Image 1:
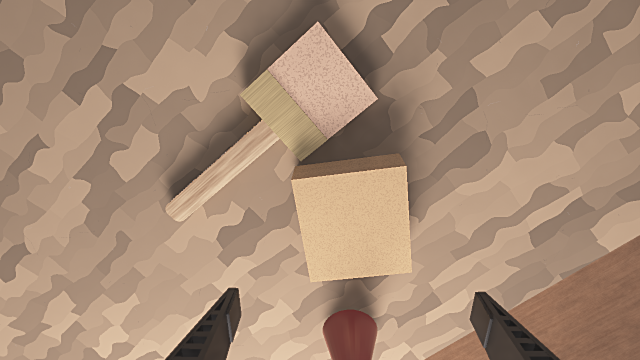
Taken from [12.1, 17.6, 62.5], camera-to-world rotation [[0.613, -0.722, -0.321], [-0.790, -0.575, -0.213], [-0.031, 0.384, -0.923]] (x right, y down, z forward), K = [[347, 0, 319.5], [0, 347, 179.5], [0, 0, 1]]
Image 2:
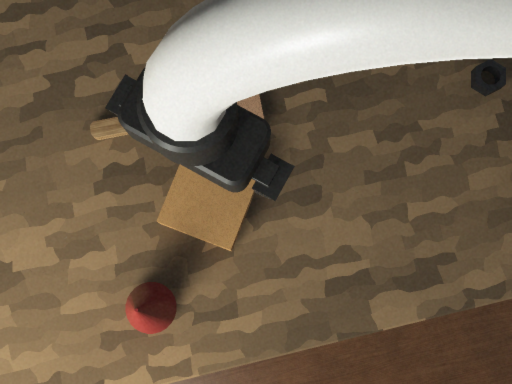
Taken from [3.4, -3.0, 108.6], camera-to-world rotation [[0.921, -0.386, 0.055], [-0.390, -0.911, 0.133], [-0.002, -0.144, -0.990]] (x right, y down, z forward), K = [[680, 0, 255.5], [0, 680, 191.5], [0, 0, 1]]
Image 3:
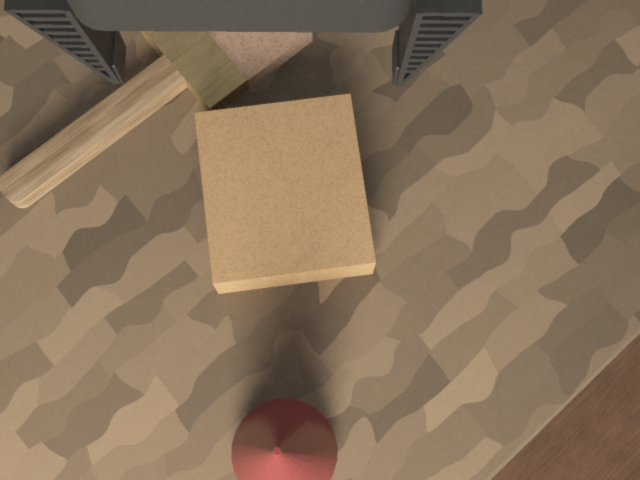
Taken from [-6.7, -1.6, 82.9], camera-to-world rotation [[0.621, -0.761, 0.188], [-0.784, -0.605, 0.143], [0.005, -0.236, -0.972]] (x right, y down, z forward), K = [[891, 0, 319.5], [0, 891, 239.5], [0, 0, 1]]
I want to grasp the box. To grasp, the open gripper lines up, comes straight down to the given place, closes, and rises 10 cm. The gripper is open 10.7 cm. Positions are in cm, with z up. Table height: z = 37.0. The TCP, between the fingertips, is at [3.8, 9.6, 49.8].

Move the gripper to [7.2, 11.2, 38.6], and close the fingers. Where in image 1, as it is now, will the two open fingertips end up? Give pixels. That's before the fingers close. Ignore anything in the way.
[284, 152] and [433, 153]

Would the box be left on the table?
Yes
